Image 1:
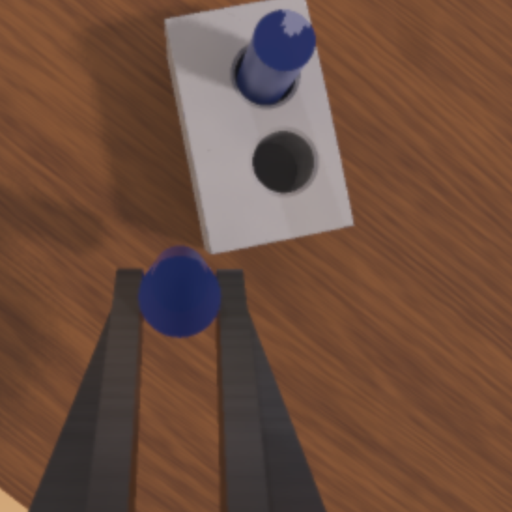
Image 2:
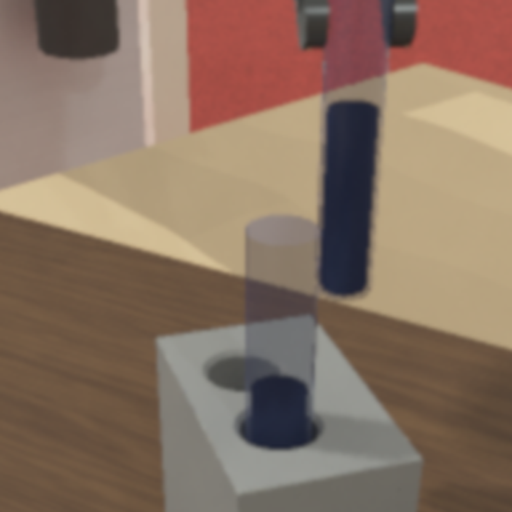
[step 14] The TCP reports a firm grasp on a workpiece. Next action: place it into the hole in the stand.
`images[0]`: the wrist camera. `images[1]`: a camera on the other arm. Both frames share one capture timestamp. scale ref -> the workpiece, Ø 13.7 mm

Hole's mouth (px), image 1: x=283, y=161
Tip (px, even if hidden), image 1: x=179, y=272
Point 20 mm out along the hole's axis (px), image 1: x=293, y=155
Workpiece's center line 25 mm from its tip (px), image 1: x=179, y=278
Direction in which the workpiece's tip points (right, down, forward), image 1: [0.03, 0.09, 1.00]
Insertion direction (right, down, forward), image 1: [0.03, 0.10, 0.99]
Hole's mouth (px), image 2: x=244, y=369
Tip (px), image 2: x=342, y=289
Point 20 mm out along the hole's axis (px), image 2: x=244, y=286
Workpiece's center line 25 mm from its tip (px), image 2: x=348, y=188
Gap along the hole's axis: 3.7 mm
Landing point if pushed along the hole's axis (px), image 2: x=341, y=303
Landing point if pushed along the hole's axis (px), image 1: x=179, y=271
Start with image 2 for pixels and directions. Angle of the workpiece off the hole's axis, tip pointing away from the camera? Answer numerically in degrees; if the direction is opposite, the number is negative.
0
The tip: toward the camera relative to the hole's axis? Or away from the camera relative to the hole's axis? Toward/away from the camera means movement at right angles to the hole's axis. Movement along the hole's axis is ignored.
Away
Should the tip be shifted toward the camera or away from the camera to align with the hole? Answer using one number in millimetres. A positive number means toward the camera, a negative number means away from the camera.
32.4
